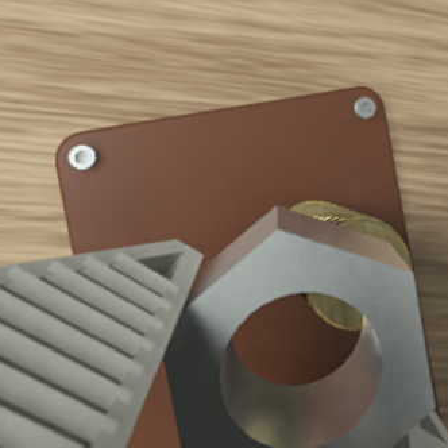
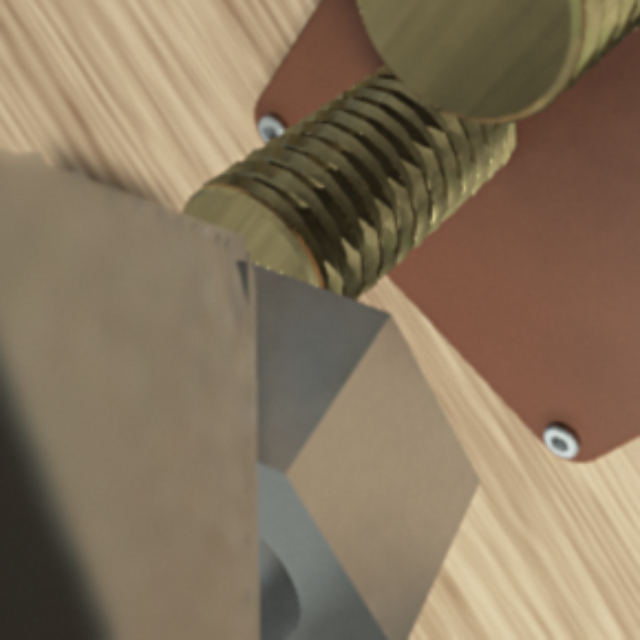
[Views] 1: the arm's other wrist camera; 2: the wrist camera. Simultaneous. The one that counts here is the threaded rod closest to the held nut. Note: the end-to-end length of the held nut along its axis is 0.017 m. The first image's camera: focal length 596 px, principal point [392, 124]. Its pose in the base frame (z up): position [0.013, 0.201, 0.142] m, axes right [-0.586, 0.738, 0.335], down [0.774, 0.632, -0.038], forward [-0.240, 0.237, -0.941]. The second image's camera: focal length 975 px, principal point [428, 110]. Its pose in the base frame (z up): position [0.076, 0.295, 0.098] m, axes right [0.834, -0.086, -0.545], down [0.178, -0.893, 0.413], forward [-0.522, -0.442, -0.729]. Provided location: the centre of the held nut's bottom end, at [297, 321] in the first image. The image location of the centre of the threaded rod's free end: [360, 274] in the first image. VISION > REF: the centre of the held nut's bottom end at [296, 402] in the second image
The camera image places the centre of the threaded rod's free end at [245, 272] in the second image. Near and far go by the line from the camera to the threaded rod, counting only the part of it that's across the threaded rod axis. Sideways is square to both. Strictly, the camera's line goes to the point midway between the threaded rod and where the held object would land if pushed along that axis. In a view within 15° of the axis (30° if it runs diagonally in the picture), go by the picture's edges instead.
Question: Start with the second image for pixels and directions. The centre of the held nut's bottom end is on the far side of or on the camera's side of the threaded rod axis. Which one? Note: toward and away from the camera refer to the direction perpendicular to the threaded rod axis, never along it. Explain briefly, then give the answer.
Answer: The second image: leading end at [296, 402], threaded rod at [245, 272]
The first image: leading end at [297, 321], threaded rod at [360, 274]
Let g be the gap along the axis, d the offset away from the second image's camera, and s the offset downward in the second image
s ≈ 12.7 mm
In the second image it looks 3.5 mm out along the axis: 0.84 g + 0.54 d - 0.04 s = 3.5
In the first image it looks -4.1 mm out along the axis: 0.35 g - 0.65 d - 0.68 s = -4.1
Solving: g = 6.9 mm, d = -3.3 mm
Answer: Camera's side

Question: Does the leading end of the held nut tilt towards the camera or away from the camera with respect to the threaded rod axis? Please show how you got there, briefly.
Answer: Leading end at [296, 402]
10 mm back along its center line: [237, 487]
If it were straight, that would be at [221, 476]
The difference has a component of 3.7 px towards the camera
At about 5.39 px/mm, that's 3.7 / 5.39 = 0.7 mm
Its tail end leans asin(0.7 / 10) = 4° that way, so its leading end points away from the camera
Answer: Away

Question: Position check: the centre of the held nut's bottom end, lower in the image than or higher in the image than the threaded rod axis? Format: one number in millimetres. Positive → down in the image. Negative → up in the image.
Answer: 12.7

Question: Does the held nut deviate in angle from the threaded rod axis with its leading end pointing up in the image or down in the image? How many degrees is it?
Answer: 9° up
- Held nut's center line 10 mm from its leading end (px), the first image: [300, 348]
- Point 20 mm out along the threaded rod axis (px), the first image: [401, 303]
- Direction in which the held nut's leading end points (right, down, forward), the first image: [-0.20, -0.05, 0.98]
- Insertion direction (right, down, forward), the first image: [-0.34, 0.04, 0.94]
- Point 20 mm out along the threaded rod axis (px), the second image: [87, 396]
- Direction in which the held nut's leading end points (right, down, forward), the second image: [0.40, -0.49, 0.78]
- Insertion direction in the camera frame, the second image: [0.55, -0.41, 0.73]
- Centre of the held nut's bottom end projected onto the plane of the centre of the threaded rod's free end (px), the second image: [342, 357]
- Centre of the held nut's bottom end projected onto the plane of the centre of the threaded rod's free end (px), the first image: [290, 309]

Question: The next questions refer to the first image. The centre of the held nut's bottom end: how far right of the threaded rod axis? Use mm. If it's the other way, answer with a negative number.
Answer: -12.2

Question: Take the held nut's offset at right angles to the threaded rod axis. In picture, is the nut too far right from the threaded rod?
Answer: No
